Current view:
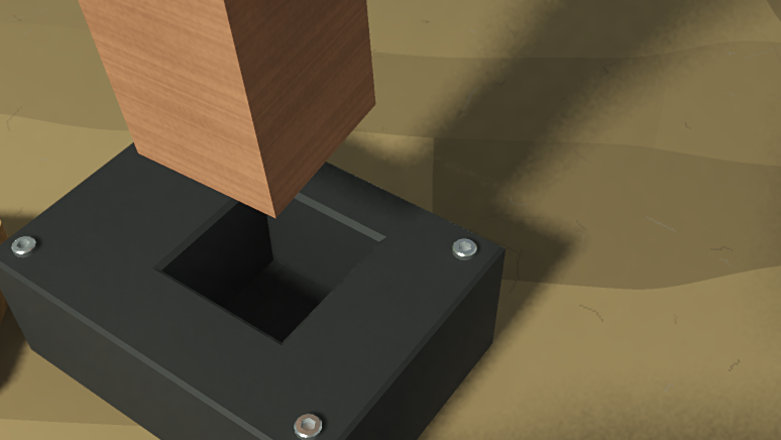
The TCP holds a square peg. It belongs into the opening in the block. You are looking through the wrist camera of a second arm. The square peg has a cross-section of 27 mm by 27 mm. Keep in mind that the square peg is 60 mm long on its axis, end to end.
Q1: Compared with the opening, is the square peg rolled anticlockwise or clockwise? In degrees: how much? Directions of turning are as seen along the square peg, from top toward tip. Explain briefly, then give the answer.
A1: Across its tip, its midline runs from (204, 184) to (306, 77)
Matched to the opening, that would run from (201, 182) to (309, 78)
So it's rolled about 3° anticlockwise
Answer: 3 degrees anticlockwise

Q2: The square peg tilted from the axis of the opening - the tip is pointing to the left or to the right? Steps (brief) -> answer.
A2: Tip at (257, 128)
20 mm back along its center line: (233, 25)
If it were straight, that would be at (241, 18)
The difference has a component of 9.2 px to the left
At about 7.16 px/mm, that's 9.2 / 7.16 = 1.3 mm
Its top leans asin(1.3 / 20) = 4° that way, so its tip points to the right
Answer: right

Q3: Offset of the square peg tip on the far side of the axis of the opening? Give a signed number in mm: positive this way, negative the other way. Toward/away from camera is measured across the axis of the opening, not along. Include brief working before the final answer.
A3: Tip at (257, 128), opening at (270, 252)
Gap along the axis ≈ 29.7 mm
Pushed straight in, it lands at (276, 254)
Its miss has a component of 3.3 px nearer to the camera
Scale that way ≈ 4.04 px/mm
Offset = 3.3 / 4.04 = 0.8 mm
Answer: -0.8

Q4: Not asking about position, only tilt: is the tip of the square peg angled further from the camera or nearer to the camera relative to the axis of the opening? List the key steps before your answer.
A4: Tip at (257, 128)
20 mm back along its center line: (233, 25)
If it were straight, that would be at (241, 18)
The difference has a component of 5.2 px nearer to the camera
At about 4.1 px/mm, that's 5.2 / 4.1 = 1.3 mm
Its top leans asin(1.3 / 20) = 4° that way, so its tip points further from the camera
Answer: further
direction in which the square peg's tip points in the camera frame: [0.08, 0.58, 0.81]
